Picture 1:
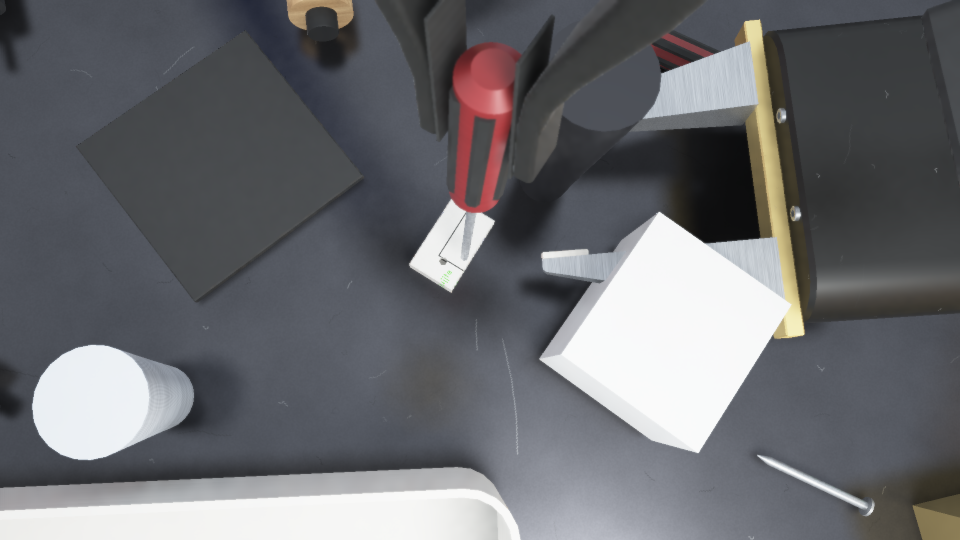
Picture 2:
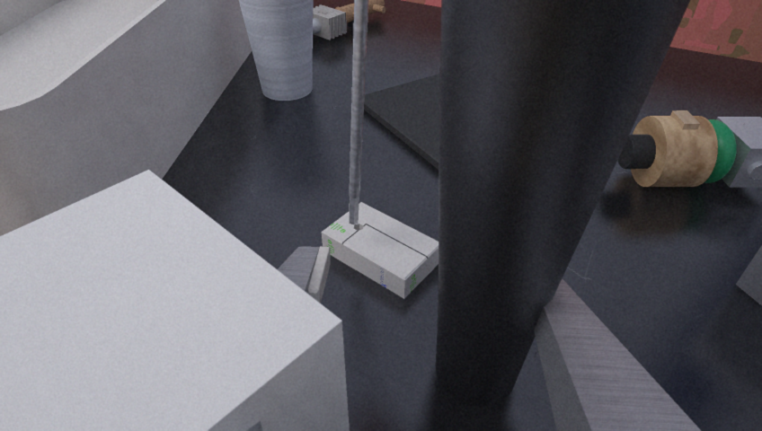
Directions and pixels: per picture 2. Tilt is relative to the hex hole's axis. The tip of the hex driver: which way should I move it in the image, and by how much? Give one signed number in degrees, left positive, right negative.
-3°

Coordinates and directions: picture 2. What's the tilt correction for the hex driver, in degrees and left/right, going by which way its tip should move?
3° right

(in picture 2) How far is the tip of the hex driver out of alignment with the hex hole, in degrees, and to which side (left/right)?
3 degrees, left

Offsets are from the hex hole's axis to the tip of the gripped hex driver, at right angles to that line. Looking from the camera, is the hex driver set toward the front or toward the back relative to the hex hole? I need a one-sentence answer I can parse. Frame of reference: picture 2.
It is set toward the front.

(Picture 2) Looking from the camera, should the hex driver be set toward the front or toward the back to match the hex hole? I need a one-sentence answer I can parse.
It should be set toward the back.

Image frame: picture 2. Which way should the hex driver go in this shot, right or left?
It should go right.

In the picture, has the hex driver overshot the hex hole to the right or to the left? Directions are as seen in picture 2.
It has overshot to the left.

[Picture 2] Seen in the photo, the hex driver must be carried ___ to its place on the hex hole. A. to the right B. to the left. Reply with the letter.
A
